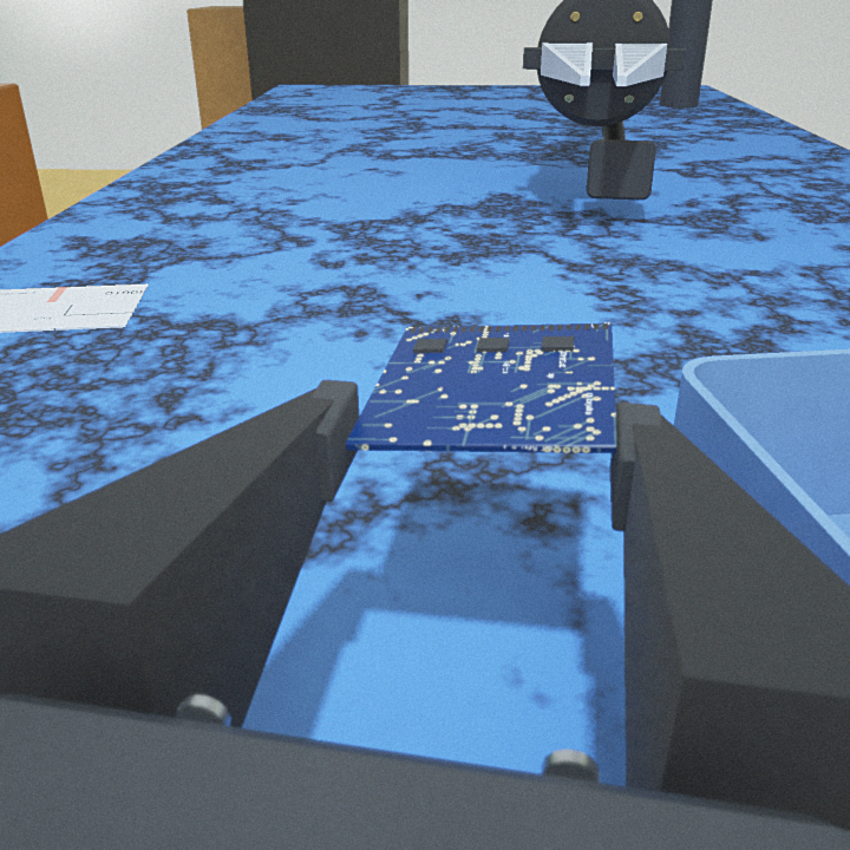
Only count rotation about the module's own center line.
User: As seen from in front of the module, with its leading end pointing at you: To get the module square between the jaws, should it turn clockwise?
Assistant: no
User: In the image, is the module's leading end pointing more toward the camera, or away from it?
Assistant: away
